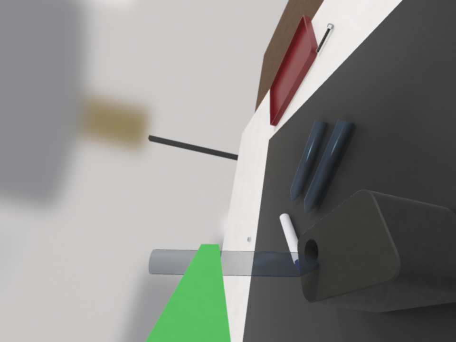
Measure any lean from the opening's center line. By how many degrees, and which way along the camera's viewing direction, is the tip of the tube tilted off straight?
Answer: 11° toward the camera

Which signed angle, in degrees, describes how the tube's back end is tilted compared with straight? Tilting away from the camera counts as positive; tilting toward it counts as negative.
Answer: +11°

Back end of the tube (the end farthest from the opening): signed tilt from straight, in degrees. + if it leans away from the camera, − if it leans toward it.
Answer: 11°

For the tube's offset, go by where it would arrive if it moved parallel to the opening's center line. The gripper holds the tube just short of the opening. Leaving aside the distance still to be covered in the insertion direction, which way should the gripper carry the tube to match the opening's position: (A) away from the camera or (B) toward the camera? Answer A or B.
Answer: A

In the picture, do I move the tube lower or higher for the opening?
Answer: Move it higher in the picture.

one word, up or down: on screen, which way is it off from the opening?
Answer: down

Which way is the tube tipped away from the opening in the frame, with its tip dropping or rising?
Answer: rising

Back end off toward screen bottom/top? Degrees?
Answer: Toward screen bottom, 8°

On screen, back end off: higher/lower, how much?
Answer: Lower, 8°
